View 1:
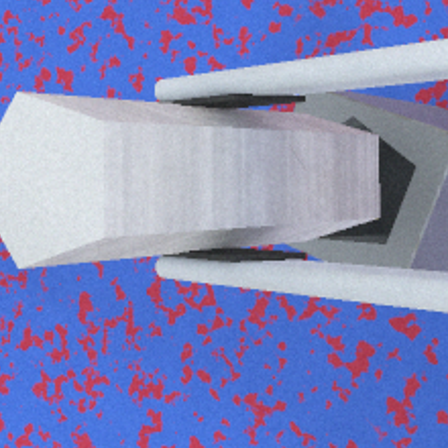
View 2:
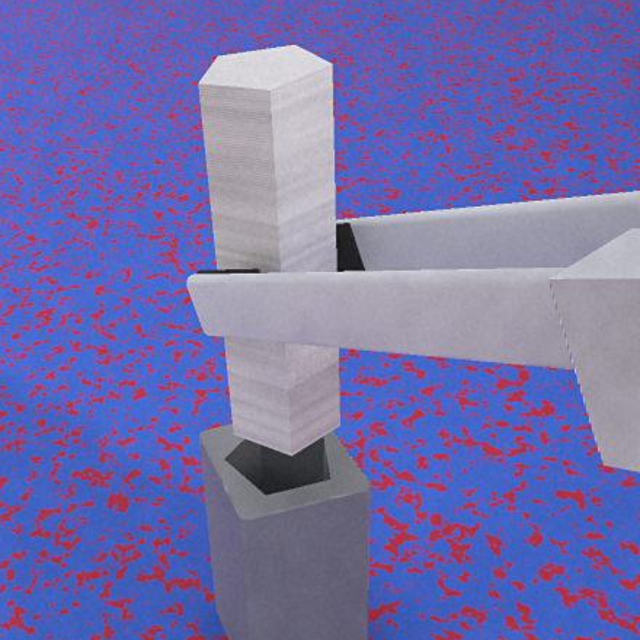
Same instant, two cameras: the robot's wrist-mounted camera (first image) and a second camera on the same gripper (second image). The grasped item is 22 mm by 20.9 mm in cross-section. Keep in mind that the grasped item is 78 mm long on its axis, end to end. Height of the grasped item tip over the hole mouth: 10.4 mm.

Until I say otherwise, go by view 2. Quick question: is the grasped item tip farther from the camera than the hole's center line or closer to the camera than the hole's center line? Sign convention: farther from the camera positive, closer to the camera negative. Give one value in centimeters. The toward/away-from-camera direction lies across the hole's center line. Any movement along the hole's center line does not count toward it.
0.05
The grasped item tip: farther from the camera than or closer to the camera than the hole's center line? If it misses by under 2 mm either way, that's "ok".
ok
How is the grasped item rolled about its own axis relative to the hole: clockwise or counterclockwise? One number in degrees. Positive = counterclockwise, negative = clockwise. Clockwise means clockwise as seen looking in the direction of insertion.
21
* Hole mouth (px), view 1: (349, 185)
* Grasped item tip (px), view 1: (324, 177)
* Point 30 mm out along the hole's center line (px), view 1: (267, 182)
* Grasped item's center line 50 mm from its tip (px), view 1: (164, 178)
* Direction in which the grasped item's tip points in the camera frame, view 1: [0.69, -0.02, 0.73]
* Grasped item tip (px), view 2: (284, 419)
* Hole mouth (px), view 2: (280, 457)
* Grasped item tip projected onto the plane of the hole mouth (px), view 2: (285, 456)
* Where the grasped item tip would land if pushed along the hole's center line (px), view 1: (351, 178)
